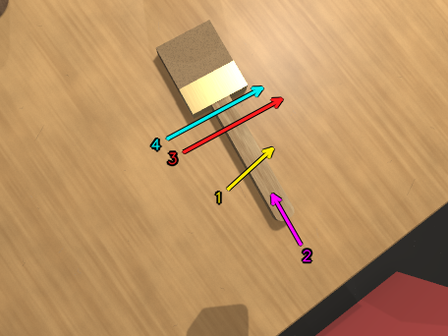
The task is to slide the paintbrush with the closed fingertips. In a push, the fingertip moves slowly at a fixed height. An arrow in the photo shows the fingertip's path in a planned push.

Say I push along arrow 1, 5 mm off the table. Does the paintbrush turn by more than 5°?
Yes
